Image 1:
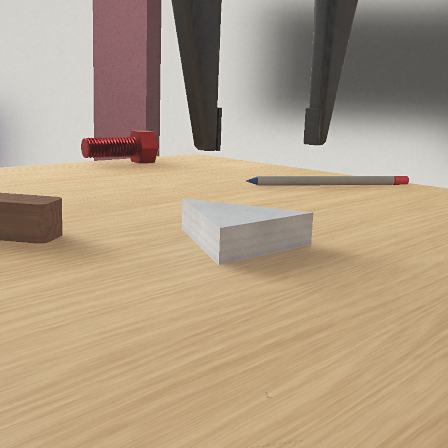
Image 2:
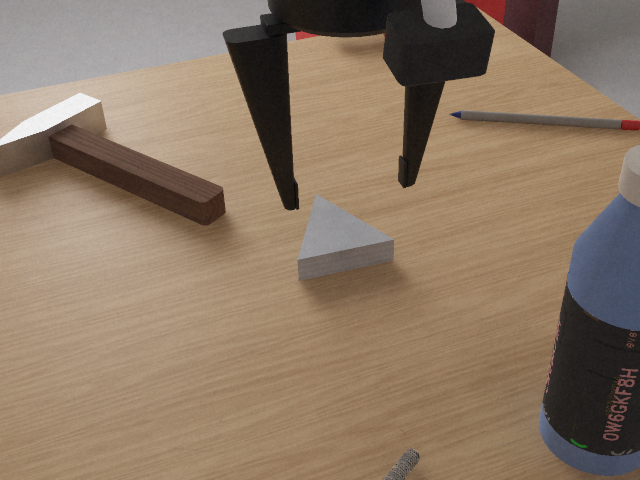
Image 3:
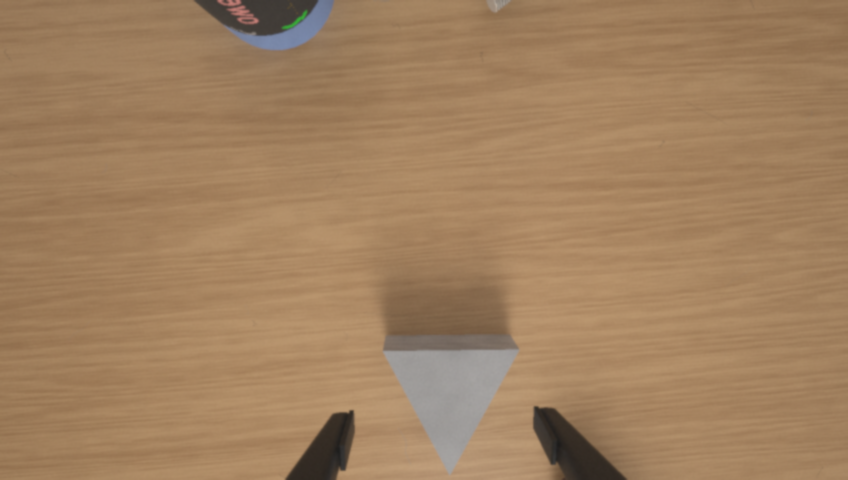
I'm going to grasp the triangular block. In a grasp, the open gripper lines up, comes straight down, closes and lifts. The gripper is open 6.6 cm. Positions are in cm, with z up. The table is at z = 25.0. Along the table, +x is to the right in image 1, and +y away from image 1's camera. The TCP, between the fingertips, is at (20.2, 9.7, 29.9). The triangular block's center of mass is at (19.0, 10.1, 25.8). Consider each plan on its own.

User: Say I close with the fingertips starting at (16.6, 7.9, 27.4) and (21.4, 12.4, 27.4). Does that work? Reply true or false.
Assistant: false

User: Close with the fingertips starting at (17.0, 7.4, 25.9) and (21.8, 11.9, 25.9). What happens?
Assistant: It's held firmly, and lifts cleanly.

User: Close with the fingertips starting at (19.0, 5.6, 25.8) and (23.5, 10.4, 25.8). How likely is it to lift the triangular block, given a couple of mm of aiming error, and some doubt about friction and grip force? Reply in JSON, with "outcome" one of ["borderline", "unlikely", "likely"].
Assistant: {"outcome": "unlikely"}
